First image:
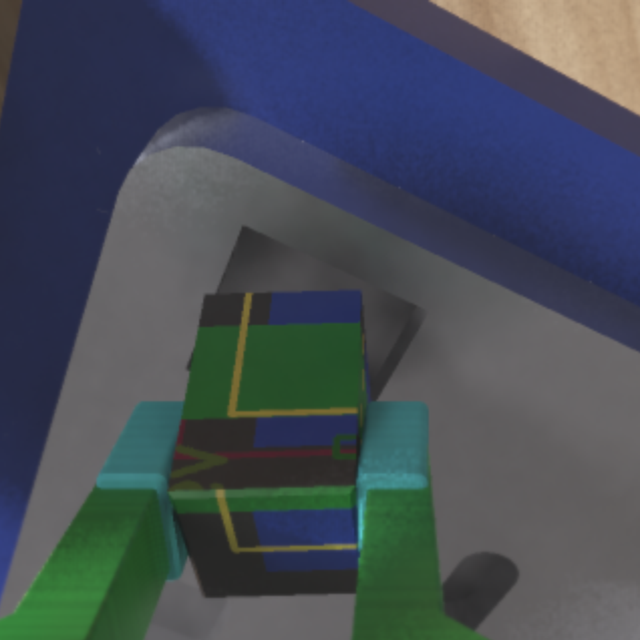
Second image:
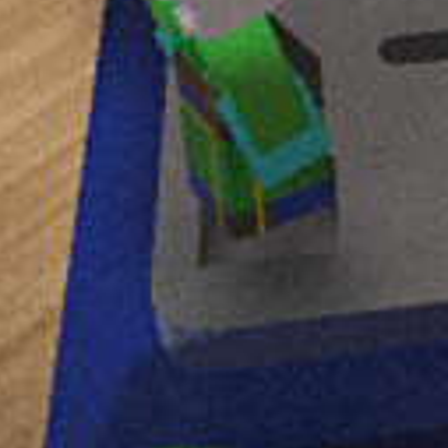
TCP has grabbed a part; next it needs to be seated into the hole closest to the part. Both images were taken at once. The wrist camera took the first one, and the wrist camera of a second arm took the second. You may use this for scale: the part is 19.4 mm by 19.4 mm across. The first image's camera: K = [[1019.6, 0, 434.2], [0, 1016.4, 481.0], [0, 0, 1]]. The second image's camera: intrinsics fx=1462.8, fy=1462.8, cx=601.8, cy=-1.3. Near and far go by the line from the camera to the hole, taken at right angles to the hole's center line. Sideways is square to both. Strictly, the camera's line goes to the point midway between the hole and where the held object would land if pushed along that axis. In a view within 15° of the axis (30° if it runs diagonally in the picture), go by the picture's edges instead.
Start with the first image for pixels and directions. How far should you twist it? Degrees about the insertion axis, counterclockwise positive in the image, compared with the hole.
-26
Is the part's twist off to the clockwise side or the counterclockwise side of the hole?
counterclockwise
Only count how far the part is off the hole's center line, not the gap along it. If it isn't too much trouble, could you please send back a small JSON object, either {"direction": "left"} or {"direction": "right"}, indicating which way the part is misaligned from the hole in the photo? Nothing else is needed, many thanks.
{"direction": "left"}
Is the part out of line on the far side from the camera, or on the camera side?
On the camera side, 1.3 mm.
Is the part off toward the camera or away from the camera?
toward the camera
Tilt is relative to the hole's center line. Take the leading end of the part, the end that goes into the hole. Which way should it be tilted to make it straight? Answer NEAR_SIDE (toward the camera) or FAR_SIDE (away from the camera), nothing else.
FAR_SIDE
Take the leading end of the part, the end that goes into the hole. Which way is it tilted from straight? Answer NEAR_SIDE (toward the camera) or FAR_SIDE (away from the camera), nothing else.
NEAR_SIDE
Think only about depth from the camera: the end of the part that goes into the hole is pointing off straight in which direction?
Toward the camera
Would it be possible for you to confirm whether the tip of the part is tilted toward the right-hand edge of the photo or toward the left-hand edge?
It is tilted toward the left-hand edge.
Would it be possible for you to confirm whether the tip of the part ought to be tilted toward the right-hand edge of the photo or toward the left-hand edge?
It ought to be tilted toward the right-hand edge.
